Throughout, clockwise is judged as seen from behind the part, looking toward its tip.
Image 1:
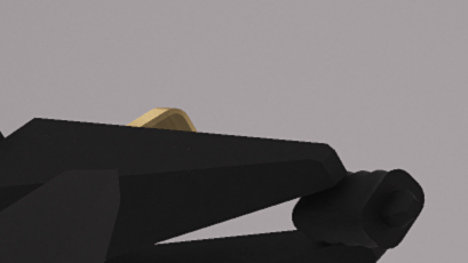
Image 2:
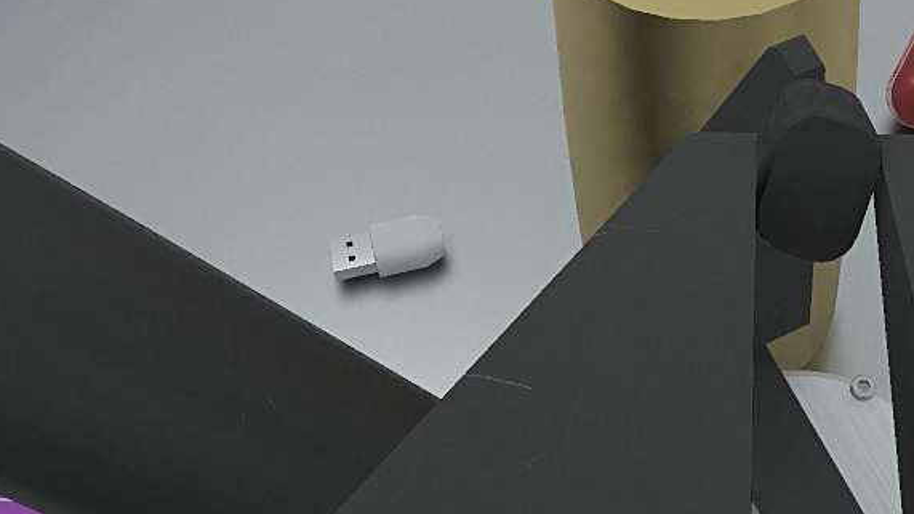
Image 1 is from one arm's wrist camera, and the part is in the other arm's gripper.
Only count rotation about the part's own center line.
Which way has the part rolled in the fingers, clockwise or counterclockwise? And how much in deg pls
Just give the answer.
17° clockwise
